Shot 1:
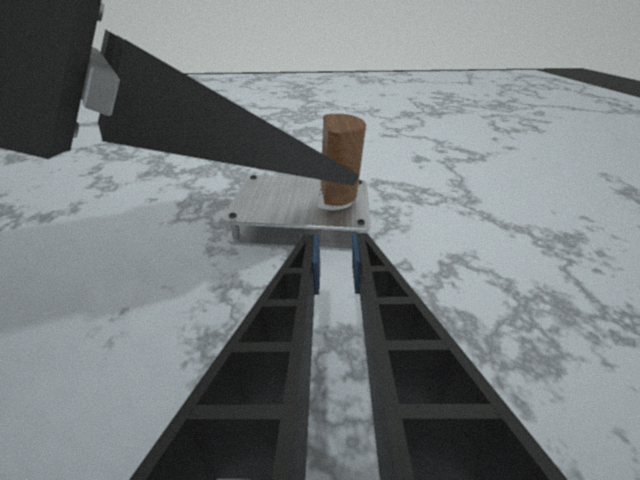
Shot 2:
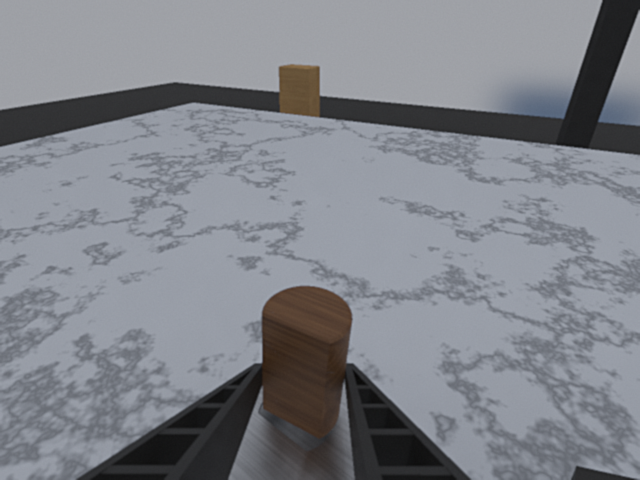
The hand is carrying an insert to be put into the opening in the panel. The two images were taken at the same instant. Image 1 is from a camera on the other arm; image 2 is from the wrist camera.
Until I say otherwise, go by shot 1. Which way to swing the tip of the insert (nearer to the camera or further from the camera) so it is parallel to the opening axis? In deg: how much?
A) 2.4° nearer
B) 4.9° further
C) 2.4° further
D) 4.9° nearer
A

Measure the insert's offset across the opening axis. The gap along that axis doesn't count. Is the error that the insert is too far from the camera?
No

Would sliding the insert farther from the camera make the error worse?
No

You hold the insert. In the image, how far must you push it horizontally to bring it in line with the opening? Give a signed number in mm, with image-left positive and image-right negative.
+1.8 mm

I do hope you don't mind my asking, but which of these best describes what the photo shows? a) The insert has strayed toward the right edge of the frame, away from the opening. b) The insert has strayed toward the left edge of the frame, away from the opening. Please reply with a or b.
a

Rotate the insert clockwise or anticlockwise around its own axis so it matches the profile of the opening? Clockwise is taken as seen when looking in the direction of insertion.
Clockwise

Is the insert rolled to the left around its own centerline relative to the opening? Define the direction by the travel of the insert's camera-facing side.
No
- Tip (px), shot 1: (334, 194)
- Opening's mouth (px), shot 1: (331, 197)
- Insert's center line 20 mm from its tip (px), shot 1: (337, 164)
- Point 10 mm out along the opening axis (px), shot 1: (332, 183)
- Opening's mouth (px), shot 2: (296, 414)
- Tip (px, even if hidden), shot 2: (301, 407)
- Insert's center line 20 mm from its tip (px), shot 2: (303, 369)
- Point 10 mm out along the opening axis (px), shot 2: (295, 396)
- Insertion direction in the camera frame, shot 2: [-0.01, 0.87, 0.50]
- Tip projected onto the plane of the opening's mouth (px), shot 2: (301, 412)
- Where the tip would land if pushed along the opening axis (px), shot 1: (334, 198)

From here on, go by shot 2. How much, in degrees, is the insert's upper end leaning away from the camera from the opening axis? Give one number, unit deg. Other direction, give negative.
-0.2
